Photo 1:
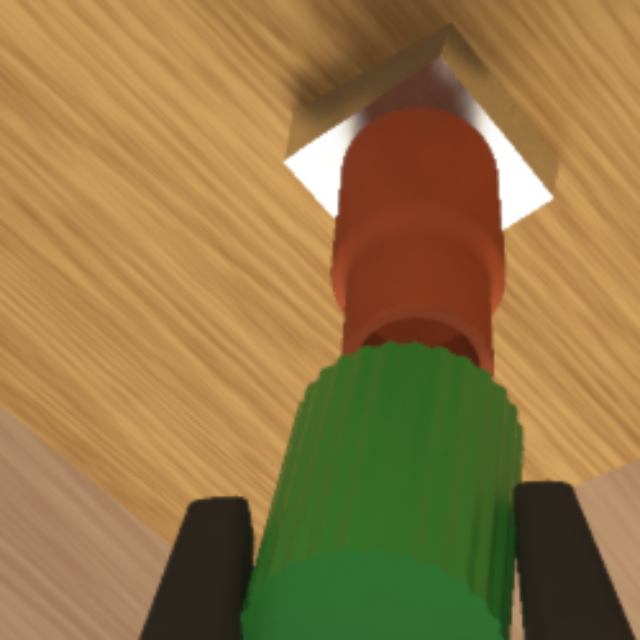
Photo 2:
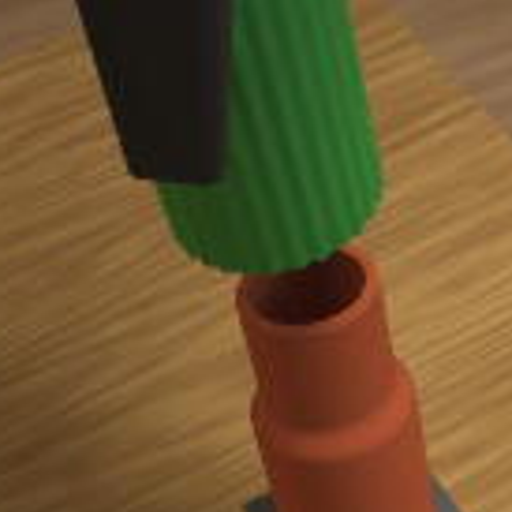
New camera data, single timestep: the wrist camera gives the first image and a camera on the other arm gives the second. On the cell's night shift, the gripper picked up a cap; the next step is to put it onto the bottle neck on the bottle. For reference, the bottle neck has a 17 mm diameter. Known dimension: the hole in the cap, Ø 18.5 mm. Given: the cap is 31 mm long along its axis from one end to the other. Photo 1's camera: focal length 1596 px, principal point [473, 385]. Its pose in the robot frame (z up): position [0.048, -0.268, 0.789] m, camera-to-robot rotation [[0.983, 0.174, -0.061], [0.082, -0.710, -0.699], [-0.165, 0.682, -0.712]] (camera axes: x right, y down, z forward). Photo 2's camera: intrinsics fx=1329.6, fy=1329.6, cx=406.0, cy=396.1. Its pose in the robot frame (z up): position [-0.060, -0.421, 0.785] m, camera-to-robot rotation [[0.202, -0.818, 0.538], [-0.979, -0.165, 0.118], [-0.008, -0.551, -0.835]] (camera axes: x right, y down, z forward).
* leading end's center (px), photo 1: [409, 437]
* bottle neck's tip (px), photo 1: [417, 370]
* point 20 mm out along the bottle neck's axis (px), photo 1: [415, 486]
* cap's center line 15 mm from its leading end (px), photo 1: [393, 531]
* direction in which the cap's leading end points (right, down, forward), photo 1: [0.07, -0.57, 0.82]
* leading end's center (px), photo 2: [276, 196]
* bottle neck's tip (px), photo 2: [306, 284]
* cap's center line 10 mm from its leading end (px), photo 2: [255, 123]
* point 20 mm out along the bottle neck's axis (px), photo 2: [273, 139]
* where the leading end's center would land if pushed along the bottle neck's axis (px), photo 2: [298, 288]
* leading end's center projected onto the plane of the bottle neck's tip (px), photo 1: [410, 364]
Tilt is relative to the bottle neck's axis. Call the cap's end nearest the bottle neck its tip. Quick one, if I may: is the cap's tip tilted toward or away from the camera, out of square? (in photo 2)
Away
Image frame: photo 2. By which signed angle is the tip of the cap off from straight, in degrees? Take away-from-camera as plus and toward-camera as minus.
+5°
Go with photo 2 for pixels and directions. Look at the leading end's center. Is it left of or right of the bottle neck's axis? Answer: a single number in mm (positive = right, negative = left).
-1.0
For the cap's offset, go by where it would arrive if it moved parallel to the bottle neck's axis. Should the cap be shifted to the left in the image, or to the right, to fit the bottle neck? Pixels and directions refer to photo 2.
It should be shifted to the right.
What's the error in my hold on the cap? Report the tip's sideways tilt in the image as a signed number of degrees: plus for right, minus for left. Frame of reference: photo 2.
3°
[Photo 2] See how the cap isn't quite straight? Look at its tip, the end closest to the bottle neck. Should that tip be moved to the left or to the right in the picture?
Left
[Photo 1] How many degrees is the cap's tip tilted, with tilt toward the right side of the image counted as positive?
5°
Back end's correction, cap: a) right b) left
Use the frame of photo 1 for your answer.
a
